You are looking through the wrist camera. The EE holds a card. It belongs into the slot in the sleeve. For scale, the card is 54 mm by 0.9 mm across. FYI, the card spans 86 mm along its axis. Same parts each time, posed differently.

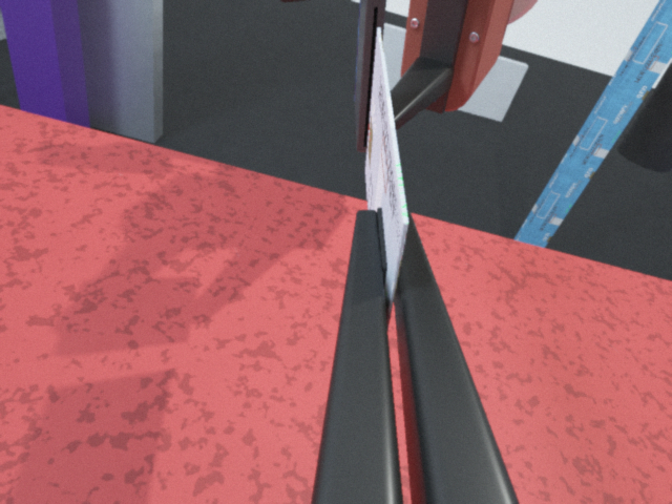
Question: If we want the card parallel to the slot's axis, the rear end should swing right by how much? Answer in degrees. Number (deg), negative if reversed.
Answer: 0.0

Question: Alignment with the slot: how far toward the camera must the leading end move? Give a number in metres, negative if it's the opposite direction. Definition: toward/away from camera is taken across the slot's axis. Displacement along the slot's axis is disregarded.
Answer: 0.0000

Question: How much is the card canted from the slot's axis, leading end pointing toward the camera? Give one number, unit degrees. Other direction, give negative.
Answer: 0.0

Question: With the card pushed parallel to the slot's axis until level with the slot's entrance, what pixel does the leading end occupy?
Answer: (369, 85)

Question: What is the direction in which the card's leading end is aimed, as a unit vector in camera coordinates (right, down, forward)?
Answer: [0.00, -0.74, 0.68]

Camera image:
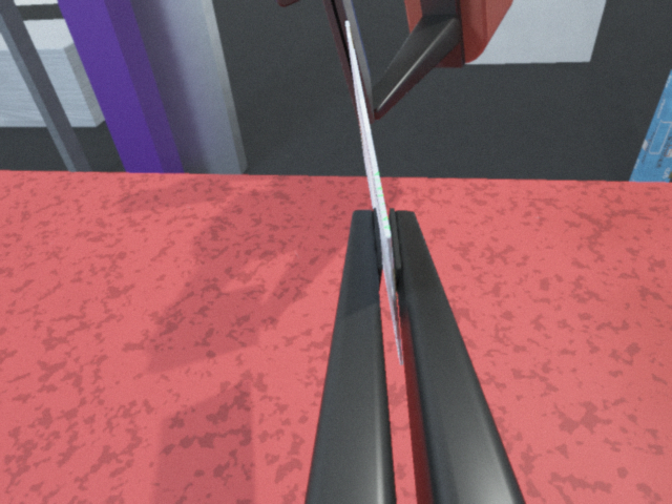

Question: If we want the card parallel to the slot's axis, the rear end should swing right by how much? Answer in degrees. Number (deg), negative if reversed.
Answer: -4.2

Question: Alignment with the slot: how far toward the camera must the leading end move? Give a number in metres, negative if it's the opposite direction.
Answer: 0.0042

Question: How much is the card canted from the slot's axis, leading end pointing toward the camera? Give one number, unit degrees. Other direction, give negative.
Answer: 3.3

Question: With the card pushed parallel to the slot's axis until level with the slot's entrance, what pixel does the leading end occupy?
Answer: (355, 67)

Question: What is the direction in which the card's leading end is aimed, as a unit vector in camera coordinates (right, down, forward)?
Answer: [-0.07, -0.77, 0.63]
